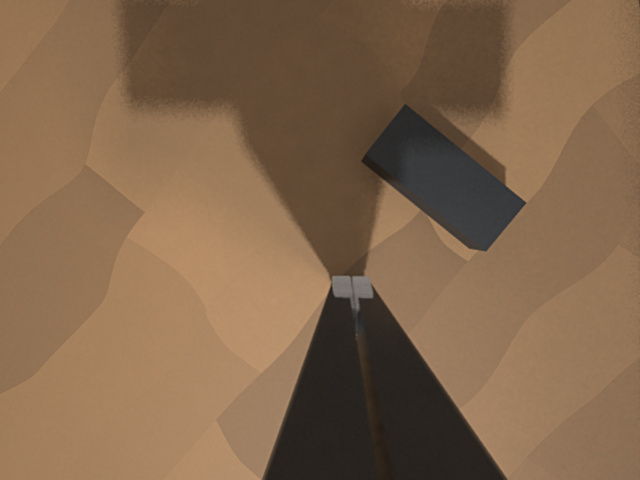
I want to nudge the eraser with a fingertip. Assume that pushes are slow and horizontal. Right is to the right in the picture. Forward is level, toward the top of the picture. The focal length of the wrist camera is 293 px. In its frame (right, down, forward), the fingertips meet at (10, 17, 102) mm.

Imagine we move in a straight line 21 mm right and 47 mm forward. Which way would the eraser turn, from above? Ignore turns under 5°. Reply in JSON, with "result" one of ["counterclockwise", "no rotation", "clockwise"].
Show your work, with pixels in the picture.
The push goes from (350, 287) to (411, 150).
In the picture, it goes mostly up.
The center of mass is at (439, 181).
The push's line passes left of the center of mass.
Pushing up, left of the center of mass, turns it clockwise.
Answer: {"result": "clockwise"}

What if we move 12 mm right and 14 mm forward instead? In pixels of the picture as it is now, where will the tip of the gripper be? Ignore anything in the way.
(385, 248)

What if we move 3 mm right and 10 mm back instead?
(359, 316)
